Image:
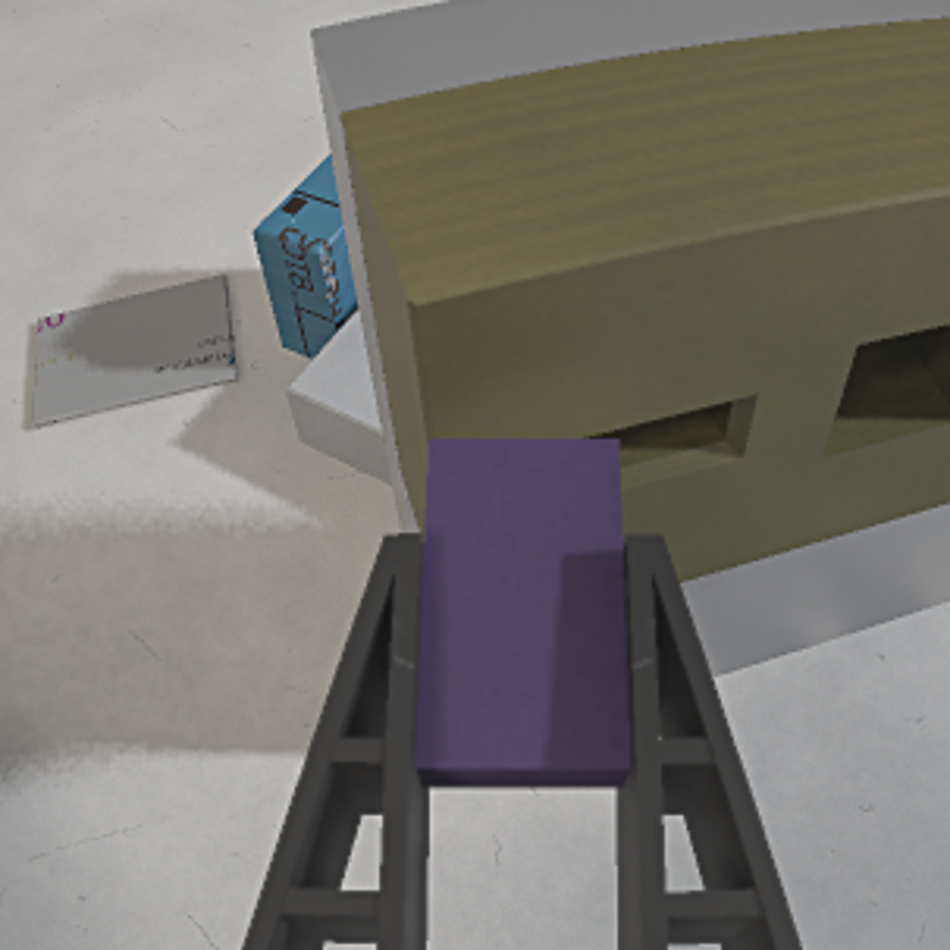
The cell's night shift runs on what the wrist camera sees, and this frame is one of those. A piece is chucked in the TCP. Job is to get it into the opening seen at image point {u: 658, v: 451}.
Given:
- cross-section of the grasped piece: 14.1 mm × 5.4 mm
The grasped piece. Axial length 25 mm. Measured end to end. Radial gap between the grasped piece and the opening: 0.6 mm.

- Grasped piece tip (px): x=523, y=456
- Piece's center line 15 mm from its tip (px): x=523, y=641
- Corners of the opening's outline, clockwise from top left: x=578, y=450, x=740, y=408, x=730, y=453, x=576, y=494
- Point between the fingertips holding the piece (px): x=523, y=575
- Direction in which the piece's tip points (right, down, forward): [0.01, -0.91, 0.41]
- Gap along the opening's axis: 5 mm
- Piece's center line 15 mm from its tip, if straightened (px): x=589, y=621
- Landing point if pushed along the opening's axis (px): x=504, y=407

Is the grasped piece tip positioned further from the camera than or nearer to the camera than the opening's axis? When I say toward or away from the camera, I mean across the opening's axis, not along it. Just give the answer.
Nearer
